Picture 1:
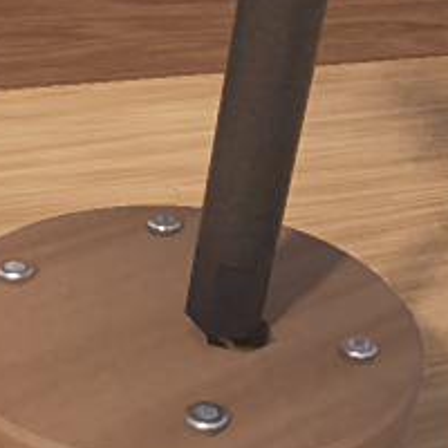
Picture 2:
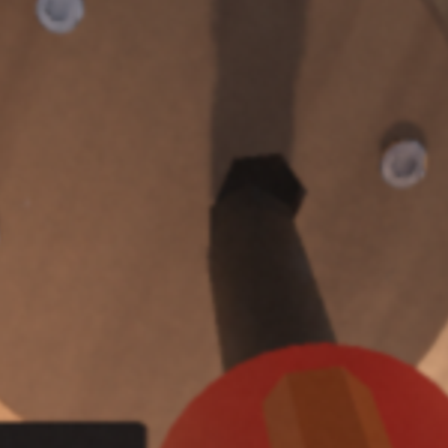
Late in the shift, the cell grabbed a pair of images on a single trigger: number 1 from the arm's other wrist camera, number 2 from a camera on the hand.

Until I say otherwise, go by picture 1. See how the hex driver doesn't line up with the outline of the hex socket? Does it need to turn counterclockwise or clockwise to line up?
clockwise
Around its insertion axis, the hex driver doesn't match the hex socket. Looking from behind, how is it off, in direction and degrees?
Counter-clockwise by 22°
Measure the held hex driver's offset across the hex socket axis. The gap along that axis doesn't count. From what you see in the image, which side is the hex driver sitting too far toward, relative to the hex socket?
The left
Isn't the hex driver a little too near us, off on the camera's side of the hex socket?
Yes
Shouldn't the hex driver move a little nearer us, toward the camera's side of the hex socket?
No
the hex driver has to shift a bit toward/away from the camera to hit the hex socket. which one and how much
away, 2 mm
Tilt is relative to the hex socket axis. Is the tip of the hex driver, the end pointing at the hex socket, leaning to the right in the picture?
No
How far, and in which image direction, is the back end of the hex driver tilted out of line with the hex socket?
4° to the right
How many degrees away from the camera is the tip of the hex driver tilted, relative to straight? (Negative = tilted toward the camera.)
4°
